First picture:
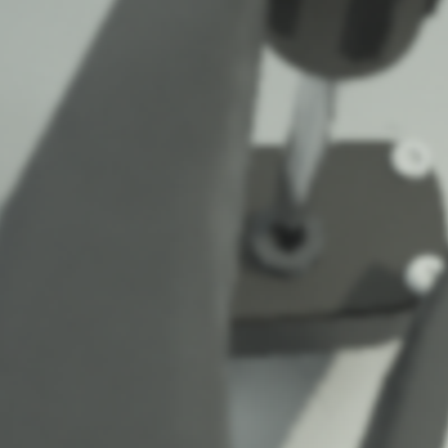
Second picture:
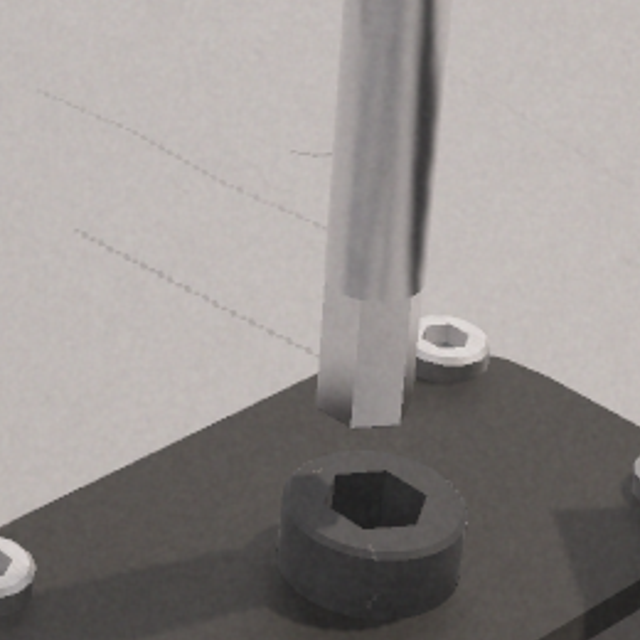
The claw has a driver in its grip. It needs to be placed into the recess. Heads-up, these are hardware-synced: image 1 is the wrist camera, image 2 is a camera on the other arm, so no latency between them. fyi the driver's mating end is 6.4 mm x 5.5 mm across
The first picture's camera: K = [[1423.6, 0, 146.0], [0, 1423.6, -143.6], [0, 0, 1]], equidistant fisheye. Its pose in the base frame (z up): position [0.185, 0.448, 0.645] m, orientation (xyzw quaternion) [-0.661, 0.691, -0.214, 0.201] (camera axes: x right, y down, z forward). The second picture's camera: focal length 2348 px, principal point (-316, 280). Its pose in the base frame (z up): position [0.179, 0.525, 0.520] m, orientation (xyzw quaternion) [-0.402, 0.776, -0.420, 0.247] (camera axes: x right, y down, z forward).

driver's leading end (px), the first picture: (290, 210)
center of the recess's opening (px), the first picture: (287, 234)
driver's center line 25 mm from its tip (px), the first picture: (305, 145)
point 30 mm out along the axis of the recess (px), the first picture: (307, 167)
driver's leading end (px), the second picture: (363, 408)
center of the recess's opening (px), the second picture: (375, 499)
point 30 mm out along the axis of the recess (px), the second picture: (429, 100)
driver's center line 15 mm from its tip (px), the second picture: (380, 207)
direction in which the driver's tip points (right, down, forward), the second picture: [0.07, 0.87, 0.50]
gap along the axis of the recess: 6.4 mm
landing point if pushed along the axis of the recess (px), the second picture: (353, 485)
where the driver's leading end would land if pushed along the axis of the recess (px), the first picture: (286, 224)
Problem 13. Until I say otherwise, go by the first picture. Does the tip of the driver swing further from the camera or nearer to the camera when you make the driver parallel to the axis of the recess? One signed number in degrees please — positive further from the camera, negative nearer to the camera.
2
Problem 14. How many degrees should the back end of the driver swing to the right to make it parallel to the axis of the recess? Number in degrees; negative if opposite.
1
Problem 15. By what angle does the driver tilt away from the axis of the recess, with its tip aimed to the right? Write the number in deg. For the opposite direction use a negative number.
1
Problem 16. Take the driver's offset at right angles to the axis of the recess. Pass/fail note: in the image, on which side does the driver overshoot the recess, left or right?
Left
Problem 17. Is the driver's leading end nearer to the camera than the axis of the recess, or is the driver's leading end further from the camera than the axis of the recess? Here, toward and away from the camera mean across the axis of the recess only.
further
